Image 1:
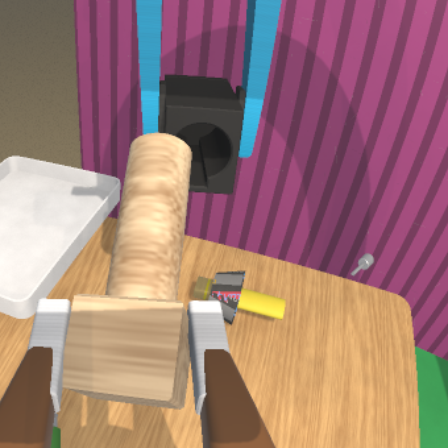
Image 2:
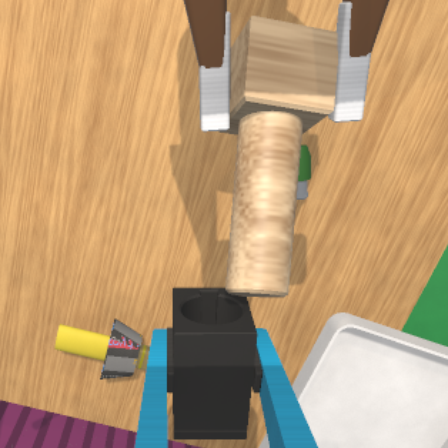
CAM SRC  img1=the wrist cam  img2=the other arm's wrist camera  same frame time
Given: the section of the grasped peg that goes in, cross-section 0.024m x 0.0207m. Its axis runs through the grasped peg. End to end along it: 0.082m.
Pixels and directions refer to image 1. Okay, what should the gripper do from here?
Swing the grasped peg's tail end 9° to the right and 29° nearer to the camera, pivoting on its tip. Twist it 10° clockwise, as seen from its tail end. Shift the grasped peg 13.7 mm to the right and 5.0 mm further from the camera. Then slide it straight in.
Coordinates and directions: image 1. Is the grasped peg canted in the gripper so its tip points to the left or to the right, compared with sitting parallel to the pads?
right
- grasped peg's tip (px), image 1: (161, 149)
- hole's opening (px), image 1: (201, 152)
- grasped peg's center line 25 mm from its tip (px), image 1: (152, 214)
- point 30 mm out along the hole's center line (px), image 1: (208, 193)
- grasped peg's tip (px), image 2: (256, 295)
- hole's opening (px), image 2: (211, 308)
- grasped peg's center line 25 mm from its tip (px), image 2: (262, 219)
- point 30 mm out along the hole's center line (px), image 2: (216, 224)
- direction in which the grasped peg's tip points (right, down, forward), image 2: [-0.08, 1.00, 0.03]
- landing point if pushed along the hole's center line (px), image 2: (254, 312)
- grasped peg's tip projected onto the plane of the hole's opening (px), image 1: (161, 142)
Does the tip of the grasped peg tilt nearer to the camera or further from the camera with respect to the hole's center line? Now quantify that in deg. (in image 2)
31° nearer
